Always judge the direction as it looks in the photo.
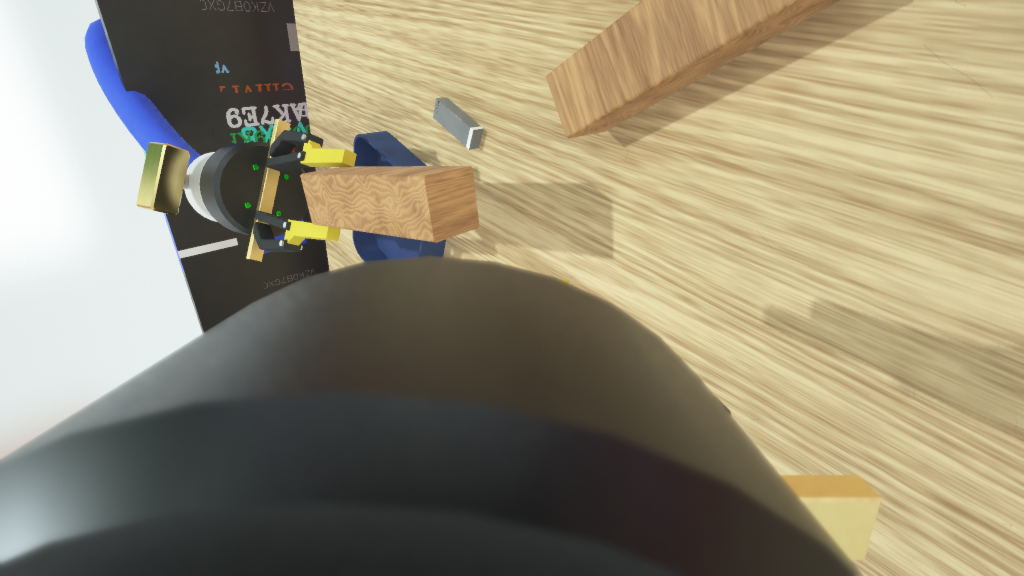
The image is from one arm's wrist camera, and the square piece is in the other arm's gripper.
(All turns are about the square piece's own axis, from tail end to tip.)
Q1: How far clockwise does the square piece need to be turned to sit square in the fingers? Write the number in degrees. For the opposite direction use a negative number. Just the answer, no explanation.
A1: 27

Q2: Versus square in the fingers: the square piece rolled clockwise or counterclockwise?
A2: Counterclockwise
